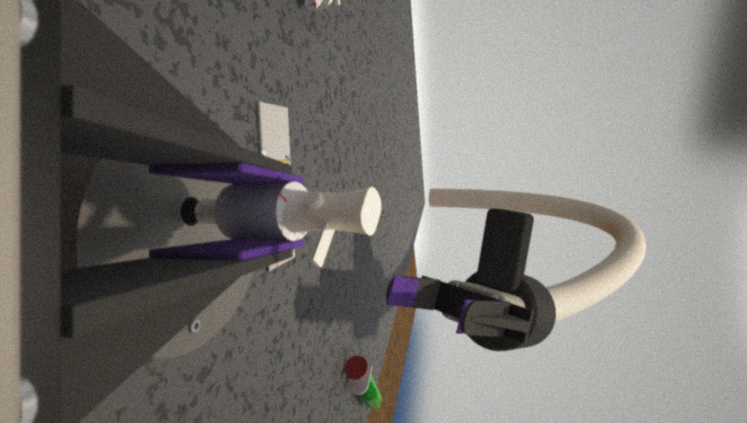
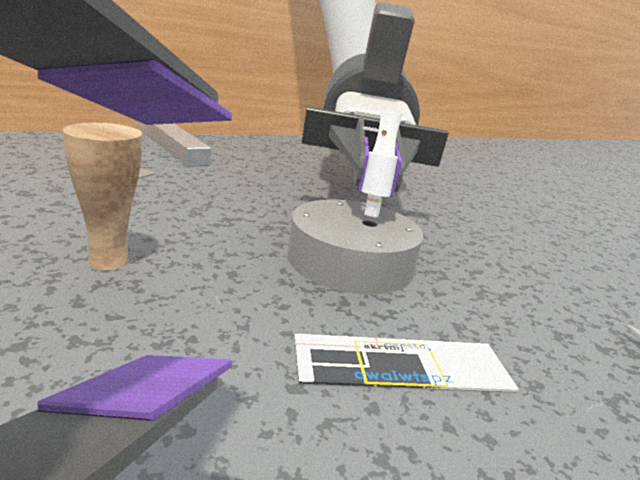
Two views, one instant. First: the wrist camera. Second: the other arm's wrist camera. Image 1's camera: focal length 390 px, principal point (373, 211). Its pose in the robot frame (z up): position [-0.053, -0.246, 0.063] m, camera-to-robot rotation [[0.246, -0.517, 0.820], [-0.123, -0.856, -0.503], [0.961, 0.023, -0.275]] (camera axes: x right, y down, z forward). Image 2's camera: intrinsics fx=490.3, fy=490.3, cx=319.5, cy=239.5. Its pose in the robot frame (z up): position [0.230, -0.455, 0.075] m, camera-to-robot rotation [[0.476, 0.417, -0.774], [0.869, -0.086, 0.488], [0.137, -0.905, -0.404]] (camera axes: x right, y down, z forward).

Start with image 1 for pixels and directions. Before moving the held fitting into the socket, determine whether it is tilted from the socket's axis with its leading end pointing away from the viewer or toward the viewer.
Away
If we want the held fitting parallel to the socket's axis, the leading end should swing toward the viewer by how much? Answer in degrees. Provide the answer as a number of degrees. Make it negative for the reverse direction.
10
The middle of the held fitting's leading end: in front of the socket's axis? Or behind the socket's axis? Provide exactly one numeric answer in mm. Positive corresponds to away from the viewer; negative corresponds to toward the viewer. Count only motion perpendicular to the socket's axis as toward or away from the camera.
-0.1
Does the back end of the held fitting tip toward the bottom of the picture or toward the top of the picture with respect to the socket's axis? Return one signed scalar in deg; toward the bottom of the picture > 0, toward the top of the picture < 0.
-1
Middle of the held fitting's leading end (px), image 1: (204, 211)
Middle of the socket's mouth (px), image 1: (191, 211)
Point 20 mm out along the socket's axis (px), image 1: (249, 212)
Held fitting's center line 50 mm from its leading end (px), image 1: (351, 211)
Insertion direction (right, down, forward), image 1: [-0.96, -0.02, 0.27]
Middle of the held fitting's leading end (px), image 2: (371, 215)
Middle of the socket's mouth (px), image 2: (369, 223)
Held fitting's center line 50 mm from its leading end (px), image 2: (389, 122)
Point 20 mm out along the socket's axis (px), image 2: (376, 189)
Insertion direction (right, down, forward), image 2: [-0.14, 0.90, 0.40]
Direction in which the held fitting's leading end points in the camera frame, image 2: [-0.17, 0.96, 0.24]
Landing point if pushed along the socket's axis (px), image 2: (369, 223)
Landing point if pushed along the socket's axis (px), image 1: (191, 211)
